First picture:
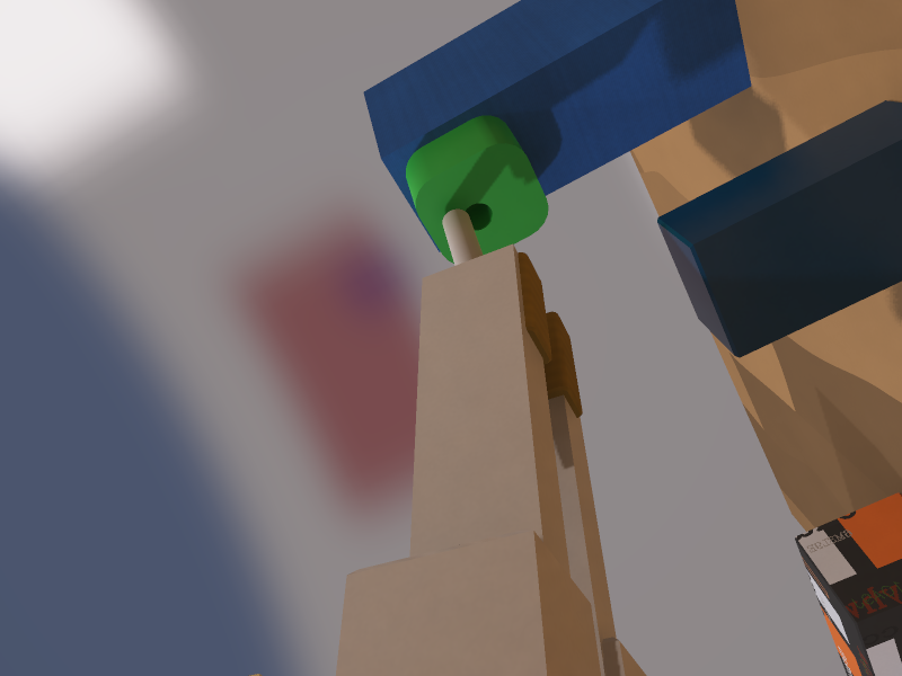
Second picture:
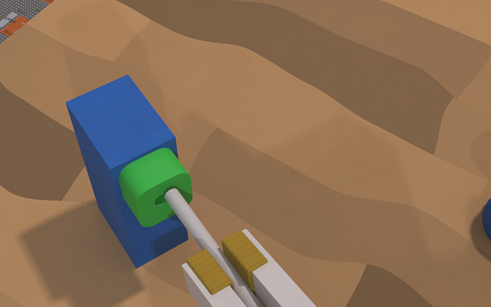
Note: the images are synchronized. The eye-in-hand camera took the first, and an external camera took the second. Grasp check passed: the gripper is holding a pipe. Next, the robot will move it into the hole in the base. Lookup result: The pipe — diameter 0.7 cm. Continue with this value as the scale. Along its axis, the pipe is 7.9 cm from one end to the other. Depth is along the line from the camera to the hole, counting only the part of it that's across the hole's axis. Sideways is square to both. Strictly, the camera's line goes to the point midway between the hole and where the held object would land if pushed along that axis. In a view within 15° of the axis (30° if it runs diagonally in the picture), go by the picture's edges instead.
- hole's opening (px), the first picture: [477, 217]
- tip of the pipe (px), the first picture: [456, 221]
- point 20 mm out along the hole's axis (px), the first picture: [496, 258]
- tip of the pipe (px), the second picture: [171, 194]
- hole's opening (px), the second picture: [162, 199]
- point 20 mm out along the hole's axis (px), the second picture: [183, 230]
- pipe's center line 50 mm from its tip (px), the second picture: [229, 274]
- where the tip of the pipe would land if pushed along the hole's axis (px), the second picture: [168, 189]
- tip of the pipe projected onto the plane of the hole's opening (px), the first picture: [454, 215]
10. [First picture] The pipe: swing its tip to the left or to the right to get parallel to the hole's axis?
left
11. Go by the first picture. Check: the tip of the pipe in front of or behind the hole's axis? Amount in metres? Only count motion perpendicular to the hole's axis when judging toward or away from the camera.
in front, 0.0032 m
